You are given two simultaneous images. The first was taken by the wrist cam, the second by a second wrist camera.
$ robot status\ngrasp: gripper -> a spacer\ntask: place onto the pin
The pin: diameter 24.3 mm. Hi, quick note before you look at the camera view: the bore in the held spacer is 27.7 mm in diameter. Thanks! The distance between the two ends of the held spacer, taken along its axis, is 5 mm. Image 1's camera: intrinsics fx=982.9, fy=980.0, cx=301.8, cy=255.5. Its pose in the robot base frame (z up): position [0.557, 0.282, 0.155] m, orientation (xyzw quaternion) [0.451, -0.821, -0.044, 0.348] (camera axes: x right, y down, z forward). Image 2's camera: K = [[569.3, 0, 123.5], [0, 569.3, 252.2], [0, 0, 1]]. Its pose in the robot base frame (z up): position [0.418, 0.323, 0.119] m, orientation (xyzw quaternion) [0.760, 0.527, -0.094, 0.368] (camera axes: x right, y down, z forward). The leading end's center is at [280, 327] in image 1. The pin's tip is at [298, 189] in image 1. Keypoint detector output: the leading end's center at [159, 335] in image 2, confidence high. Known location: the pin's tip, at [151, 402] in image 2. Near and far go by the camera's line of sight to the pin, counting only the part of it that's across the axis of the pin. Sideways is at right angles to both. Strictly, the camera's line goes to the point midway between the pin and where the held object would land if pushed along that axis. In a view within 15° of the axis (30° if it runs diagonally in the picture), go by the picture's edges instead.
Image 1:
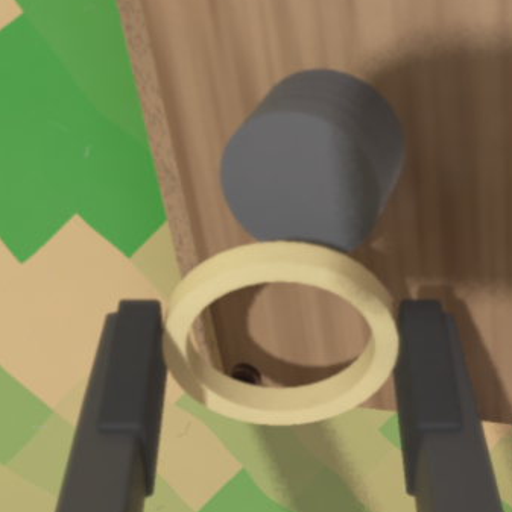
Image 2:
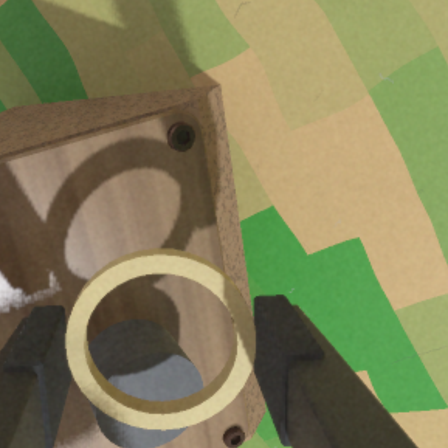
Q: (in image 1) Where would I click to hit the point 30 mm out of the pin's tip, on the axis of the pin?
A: [220, 309]

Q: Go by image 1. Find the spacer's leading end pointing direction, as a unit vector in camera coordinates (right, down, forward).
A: [-0.02, -0.66, 0.75]

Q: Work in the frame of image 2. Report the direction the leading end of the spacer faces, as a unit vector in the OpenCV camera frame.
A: [0.04, -0.27, 0.96]

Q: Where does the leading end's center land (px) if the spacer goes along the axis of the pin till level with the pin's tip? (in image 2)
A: [147, 319]

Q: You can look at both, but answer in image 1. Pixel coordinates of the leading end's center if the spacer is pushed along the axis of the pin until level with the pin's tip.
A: [294, 301]

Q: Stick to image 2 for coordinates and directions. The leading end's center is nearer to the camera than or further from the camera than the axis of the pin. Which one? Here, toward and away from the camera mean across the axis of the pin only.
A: nearer

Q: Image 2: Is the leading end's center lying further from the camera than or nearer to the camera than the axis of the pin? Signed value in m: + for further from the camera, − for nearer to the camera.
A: -0.0183

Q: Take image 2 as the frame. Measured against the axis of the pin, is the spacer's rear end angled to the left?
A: yes

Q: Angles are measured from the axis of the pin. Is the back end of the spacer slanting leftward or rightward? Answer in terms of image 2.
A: It slants leftward.

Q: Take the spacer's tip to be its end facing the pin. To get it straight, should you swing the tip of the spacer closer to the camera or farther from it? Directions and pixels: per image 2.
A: closer

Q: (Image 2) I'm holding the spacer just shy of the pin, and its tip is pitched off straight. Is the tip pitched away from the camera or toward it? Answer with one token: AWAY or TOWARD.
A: AWAY

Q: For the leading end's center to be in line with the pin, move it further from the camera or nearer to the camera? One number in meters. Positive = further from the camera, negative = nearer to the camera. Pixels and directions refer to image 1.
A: -0.0186

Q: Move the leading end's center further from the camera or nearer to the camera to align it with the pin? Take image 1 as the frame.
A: nearer
